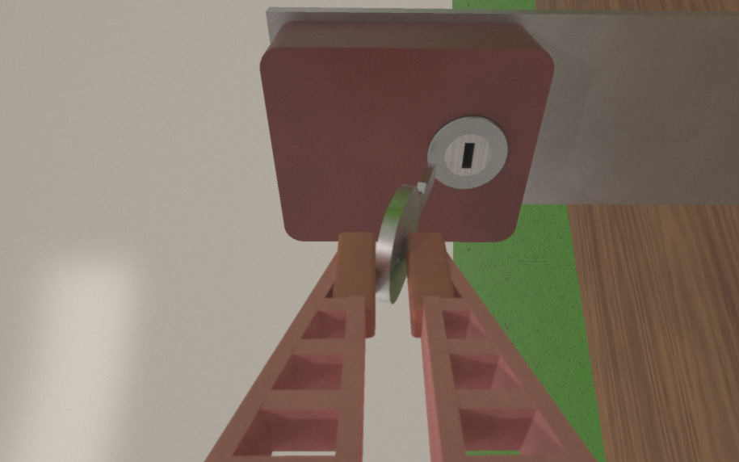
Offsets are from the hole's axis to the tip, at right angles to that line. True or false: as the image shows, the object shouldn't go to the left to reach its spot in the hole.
True
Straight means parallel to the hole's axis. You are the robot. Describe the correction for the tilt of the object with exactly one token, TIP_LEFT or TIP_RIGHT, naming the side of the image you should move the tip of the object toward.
TIP_LEFT
